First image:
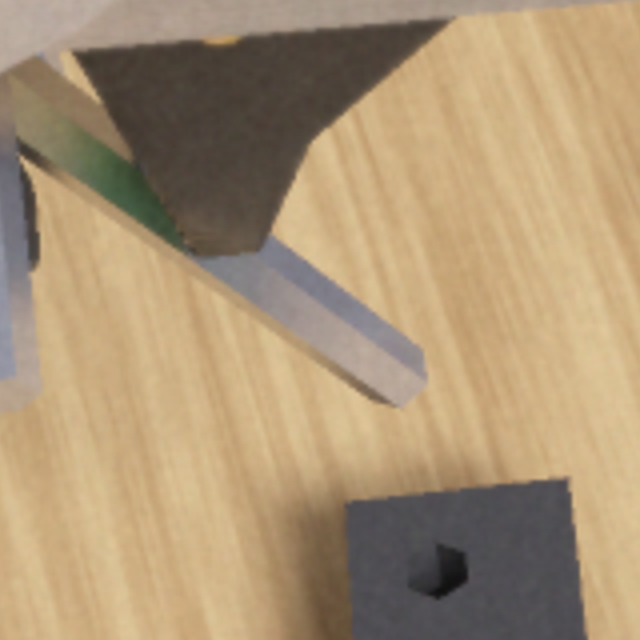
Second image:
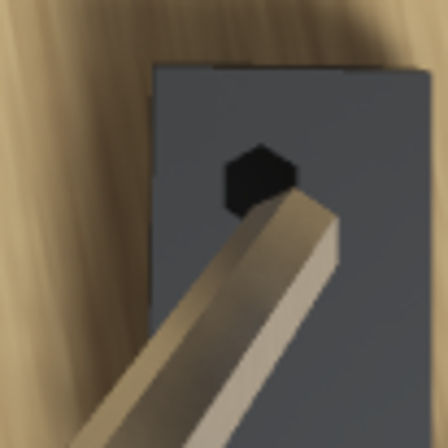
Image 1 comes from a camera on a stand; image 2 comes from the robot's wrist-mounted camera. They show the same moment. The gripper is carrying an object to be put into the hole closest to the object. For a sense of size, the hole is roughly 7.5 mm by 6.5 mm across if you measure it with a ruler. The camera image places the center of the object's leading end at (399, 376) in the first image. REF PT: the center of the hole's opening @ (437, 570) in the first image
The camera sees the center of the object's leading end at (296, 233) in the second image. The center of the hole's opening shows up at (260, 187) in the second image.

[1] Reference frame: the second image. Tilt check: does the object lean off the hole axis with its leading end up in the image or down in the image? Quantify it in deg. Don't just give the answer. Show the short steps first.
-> Leading end at (296, 233)
30 mm back along its center line: (172, 412)
If it were straight, that would be at (342, 293)
The difference has a component of 126.1 px down in the image
At about 17.3 px/mm, that's 126.1 / 17.3 = 7.3 mm
Its tail end leans asin(7.3 / 30) = 14° that way, so its leading end points up in the image
Answer: up, 14°
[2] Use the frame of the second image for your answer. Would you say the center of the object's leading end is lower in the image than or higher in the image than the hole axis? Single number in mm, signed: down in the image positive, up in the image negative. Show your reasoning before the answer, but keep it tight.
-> Leading end at (296, 233), hole at (260, 187)
Gap along the axis ≈ 35.1 mm
Pushed straight in, it lands at (259, 187)
Its miss has a component of 0.0 px down in the image
Scale that way ≈ 11.61 px/mm
Offset = 0.0 / 11.61 = 0.0 mm
Answer: 0.0
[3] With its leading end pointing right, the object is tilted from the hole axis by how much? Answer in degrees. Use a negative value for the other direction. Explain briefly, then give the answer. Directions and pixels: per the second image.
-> Leading end at (296, 233)
30 mm back along its center line: (172, 412)
If it were straight, that would be at (342, 293)
The difference has a component of 168.0 px left
At about 16.81 px/mm, that's 168.0 / 16.81 = 10.0 mm
Its tail end leans asin(10.0 / 30) = 19° that way, so its leading end points right
Answer: 19
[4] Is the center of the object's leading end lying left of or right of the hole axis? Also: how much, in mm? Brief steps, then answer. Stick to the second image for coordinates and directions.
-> Leading end at (296, 233), hole at (260, 187)
Gap along the axis ≈ 35.1 mm
Pushed straight in, it lands at (259, 187)
Its miss has a component of 1.0 px left
Scale that way ≈ 11.38 px/mm
Offset = 1.0 / 11.38 = 0.1 mm
Answer: left, 0.1 mm
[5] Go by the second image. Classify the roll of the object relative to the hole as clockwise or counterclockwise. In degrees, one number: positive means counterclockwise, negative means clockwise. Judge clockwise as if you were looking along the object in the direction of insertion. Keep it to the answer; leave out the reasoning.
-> 0
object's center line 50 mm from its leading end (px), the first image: (149, 194)
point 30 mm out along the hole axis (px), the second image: (291, 225)
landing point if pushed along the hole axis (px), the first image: (436, 570)
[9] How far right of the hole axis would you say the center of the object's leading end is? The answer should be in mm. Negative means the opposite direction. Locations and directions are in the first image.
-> -0.1
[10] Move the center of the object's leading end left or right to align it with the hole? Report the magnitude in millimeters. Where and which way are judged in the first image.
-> right, 0.1 mm
